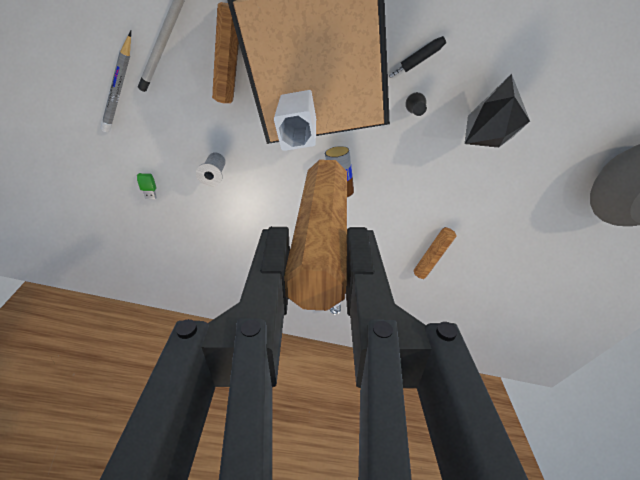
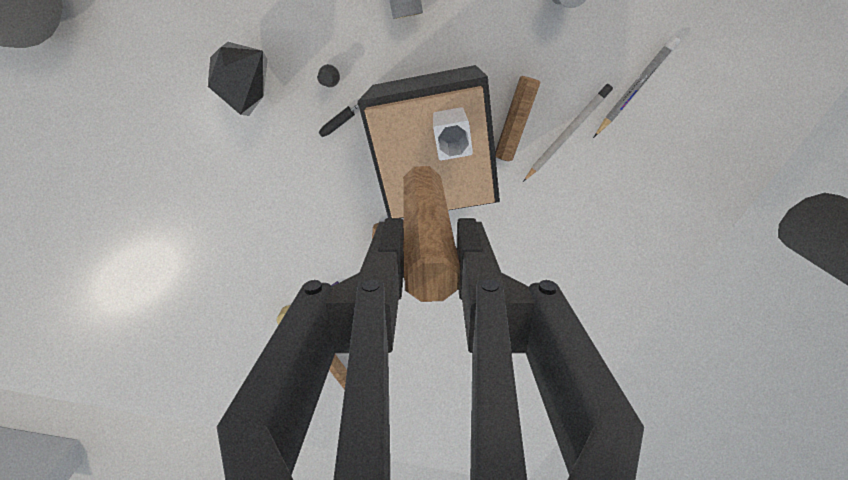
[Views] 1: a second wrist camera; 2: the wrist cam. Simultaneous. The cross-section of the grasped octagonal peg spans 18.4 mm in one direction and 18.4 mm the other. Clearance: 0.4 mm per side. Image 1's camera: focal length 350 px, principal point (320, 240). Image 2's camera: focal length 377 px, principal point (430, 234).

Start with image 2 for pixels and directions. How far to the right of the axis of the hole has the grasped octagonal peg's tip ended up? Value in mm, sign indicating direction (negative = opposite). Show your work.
Tip at (422, 182), hole at (453, 141)
Gap along the axis ≈ 63.7 mm
Pushed straight in, it lands at (423, 146)
Its miss has a component of 29.8 px to the left
Scale that way ≈ 1.56 px/mm
Offset = 29.8 / 1.56 = 19.1 mm
So: -19.1
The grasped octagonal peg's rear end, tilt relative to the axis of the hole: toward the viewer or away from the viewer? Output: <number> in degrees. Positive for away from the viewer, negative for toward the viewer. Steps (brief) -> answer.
Tip at (422, 182)
50 mm back along its center line: (427, 237)
If it were straight, that would be at (419, 231)
The difference has a component of 6.8 px away from the viewer
At about 2.28 px/mm, that's 6.8 / 2.28 = 3.0 mm
Its rear end leans asin(3.0 / 50) = 3° that way, so its tip points toward the viewer
So: 3
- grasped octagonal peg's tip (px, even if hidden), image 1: (327, 177)
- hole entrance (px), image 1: (295, 131)
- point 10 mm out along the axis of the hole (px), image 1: (294, 138)
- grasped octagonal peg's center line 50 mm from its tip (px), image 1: (320, 237)
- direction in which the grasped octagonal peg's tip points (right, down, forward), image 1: [0.06, -0.58, 0.81]
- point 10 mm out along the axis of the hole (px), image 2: (454, 145)
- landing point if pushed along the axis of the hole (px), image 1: (325, 126)
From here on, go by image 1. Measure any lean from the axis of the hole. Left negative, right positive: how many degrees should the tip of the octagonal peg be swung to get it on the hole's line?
-4°
